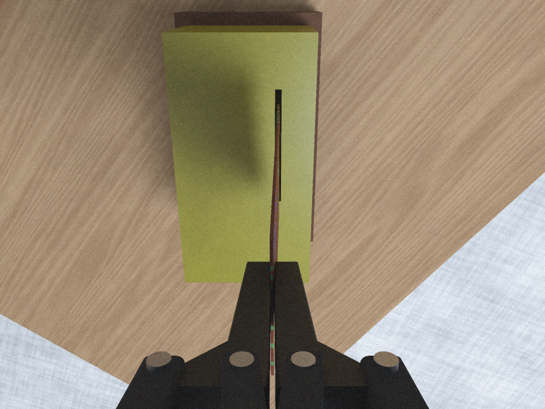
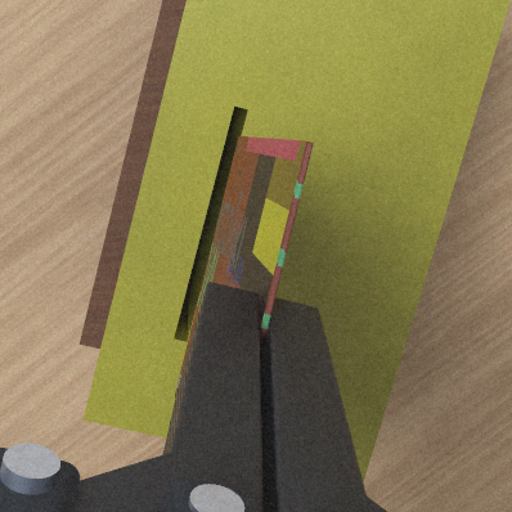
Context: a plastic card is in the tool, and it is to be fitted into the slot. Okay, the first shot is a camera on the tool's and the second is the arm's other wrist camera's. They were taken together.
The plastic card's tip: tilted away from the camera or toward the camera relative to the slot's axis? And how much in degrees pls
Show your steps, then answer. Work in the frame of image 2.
If it were straight, the plastic card would be seen about 17° from end-on
It's seen about 8° from end-on
Its rear end leans 17 - 8 = 9° toward the camera, so its tip points away from the camera
Answer: 9° away
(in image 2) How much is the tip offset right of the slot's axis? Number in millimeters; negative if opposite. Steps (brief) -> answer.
Tip at (208, 265), slot at (210, 226)
Gap along the axis ≈ 25.9 mm
Pushed straight in, it lands at (208, 231)
Its miss has a component of 1.9 px left
Scale that way ≈ 4.4 px/mm
Offset = 1.9 / 4.4 = 0.4 mm
Answer: -0.4
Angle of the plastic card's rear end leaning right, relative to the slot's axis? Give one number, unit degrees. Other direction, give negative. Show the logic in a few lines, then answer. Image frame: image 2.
Tip at (208, 265)
20 mm back along its center line: (216, 280)
If it were straight, that would be at (209, 298)
The difference has a component of 7.1 px right
At about 5.45 px/mm, that's 7.1 / 5.45 = 1.3 mm
Its rear end leans asin(1.3 / 20) = 4° that way, so its tip points left
Answer: 4
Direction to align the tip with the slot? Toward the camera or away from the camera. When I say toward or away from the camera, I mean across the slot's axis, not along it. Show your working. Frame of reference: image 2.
Image 2: tip at (208, 265), slot at (210, 226)
Image 1: tip at (278, 163), slot at (278, 148)
Let g be the gap along the axis, d the offset away from image 2's camera, and s the offset to the right in image 2
s ≈ -0.4 mm
In image 2 it looks 7.9 mm out along the axis: 0.26 g + 0.97 d = 7.9
In image 1 it looks 6.4 mm out along the axis: 0.29 g - 0.92 d + 0.25 s = 6.4
Solving: g = 26.1 mm, d = 1.2 mm
Answer: Toward
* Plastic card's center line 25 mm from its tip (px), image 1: (276, 194)
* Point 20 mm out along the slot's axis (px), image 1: (278, 161)
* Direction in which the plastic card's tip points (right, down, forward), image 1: [0.03, -0.56, 0.82]
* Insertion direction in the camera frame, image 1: [0.01, -0.41, 0.91]
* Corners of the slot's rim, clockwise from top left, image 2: (234, 106), (248, 109), (186, 341), (173, 338)
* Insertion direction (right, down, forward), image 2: [-0.04, -0.20, 0.98]
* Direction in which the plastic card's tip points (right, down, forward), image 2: [-0.10, -0.03, 0.99]
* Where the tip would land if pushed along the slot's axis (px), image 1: (278, 145)
